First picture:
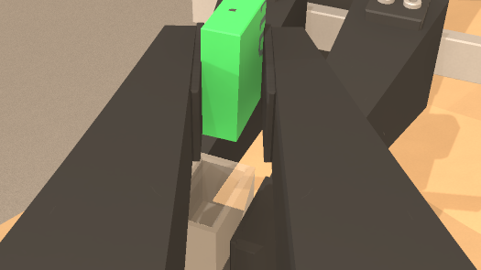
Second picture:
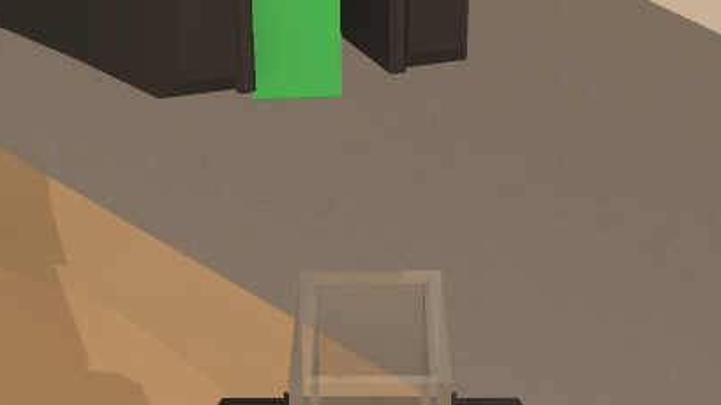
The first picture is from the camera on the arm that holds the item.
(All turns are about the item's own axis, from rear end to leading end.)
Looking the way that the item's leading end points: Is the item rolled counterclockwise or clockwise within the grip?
Clockwise
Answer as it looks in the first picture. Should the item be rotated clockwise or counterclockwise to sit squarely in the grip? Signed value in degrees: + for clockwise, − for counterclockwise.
-18.3
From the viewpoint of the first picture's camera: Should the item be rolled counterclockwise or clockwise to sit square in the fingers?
Counterclockwise
